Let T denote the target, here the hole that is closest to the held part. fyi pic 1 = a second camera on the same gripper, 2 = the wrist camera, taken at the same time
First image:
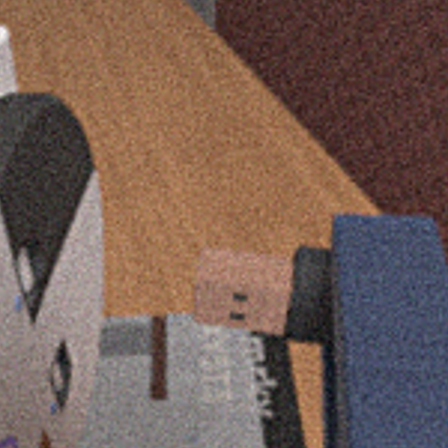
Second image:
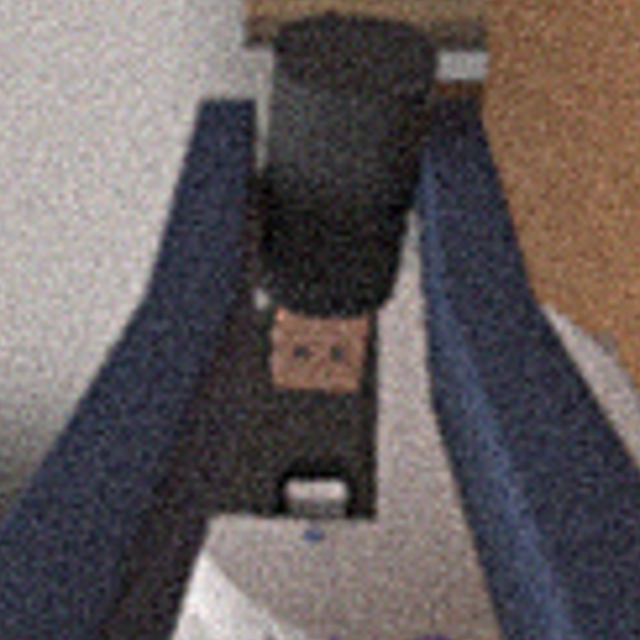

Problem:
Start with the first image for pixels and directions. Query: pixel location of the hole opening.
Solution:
(31,268)
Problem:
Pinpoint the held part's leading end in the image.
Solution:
(197,280)
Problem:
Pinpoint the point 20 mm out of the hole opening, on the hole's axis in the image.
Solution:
(175,274)
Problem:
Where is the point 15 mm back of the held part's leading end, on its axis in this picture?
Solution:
(312,296)
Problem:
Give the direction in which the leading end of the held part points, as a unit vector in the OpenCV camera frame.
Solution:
[-0.98, -0.13, -0.12]
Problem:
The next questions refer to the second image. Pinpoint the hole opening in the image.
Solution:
(316,487)
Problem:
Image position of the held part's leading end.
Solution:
(314,361)
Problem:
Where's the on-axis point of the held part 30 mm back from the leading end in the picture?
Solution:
(347,126)
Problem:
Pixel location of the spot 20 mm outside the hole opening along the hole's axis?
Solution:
(314,373)
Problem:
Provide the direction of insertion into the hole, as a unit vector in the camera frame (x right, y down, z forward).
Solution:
[0.02, 0.78, 0.63]
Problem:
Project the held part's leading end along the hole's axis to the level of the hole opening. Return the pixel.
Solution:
(316,494)
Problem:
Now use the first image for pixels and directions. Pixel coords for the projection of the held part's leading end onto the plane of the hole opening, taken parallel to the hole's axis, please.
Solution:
(29,273)
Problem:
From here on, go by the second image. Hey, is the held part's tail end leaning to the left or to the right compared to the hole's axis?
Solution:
right
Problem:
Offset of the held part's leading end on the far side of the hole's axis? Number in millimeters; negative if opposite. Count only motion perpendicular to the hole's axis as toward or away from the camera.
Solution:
-1.0
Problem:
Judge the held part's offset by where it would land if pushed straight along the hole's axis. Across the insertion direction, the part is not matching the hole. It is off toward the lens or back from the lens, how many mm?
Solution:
Toward the lens, 1.0 mm.
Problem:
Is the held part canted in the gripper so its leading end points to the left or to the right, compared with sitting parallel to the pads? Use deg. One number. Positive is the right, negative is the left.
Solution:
-6.0
